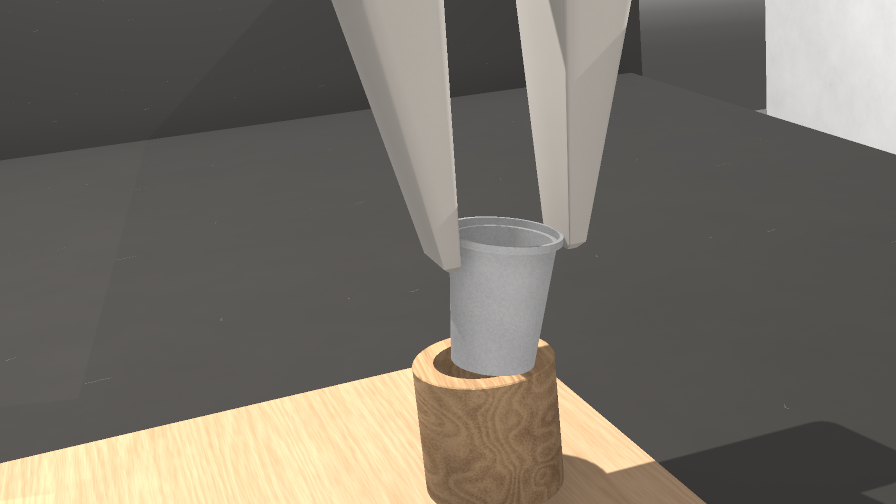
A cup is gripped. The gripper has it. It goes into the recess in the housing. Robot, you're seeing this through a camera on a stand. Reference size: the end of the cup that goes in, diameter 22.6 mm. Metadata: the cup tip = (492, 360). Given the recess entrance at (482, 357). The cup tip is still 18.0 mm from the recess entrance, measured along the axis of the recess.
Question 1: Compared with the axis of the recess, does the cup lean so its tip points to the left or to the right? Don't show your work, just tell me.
Left
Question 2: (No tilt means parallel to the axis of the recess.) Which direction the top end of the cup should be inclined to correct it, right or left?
It should be inclined to the left.
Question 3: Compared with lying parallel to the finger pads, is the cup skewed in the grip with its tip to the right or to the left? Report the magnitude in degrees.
Left, 10°
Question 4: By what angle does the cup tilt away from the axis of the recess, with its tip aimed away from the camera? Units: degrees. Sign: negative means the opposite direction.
-2
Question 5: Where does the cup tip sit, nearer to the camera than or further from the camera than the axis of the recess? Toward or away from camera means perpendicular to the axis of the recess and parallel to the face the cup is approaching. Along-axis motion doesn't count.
Nearer
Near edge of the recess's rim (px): (484, 378)
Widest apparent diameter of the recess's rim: 100 px
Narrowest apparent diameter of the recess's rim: 39 px
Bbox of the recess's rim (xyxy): [433, 338, 532, 378]
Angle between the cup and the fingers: 10°
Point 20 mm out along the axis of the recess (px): (476, 298)
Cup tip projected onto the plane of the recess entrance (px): (498, 420)
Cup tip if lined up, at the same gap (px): (477, 304)
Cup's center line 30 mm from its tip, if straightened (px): (482, 254)
